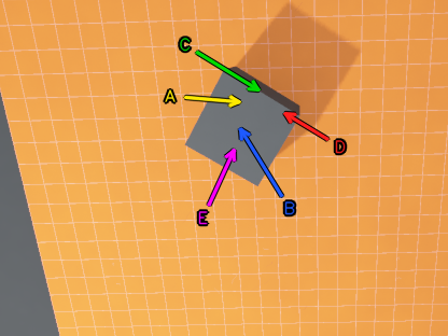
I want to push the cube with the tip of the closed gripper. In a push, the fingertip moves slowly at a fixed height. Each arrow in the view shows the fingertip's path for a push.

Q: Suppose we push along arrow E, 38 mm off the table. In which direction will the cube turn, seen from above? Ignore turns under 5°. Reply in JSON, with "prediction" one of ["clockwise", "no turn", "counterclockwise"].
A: {"prediction": "no turn"}
